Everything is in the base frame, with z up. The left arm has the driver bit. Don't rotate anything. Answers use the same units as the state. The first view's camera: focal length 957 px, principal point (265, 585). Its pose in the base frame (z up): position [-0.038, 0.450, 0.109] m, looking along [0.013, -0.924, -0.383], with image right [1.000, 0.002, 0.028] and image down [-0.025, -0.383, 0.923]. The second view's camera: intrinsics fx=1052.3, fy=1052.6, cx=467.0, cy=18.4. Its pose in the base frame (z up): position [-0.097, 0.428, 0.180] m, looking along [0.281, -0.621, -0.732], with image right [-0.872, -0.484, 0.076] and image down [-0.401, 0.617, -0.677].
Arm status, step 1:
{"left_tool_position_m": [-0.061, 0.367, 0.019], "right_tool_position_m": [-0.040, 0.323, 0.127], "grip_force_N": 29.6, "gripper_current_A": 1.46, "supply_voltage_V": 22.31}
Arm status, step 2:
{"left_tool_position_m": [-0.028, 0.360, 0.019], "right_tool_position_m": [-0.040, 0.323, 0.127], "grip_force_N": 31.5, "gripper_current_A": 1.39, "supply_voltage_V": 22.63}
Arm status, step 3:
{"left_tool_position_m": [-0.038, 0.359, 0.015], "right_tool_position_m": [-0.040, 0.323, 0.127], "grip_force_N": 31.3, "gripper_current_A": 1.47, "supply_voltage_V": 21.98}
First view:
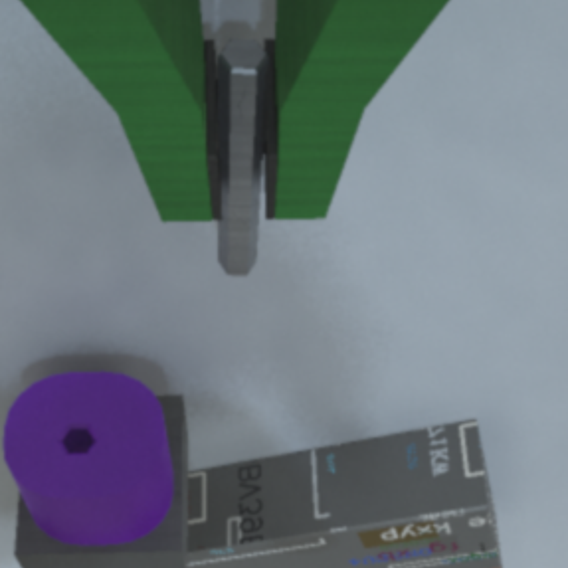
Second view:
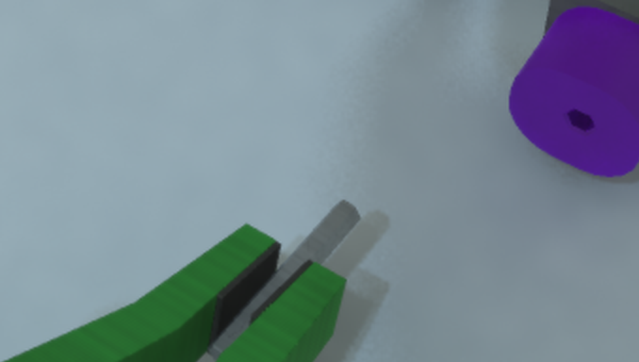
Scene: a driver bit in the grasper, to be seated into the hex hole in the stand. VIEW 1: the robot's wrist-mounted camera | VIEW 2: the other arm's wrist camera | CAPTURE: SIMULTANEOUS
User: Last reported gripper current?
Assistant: 1.47 A
